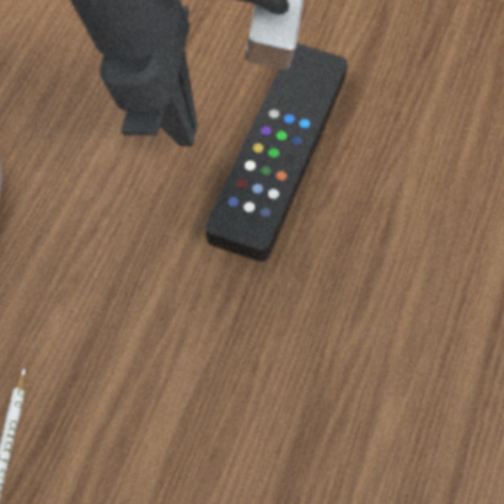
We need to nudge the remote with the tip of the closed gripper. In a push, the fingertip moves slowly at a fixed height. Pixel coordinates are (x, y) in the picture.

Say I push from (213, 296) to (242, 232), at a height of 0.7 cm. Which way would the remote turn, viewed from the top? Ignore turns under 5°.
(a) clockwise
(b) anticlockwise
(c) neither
c
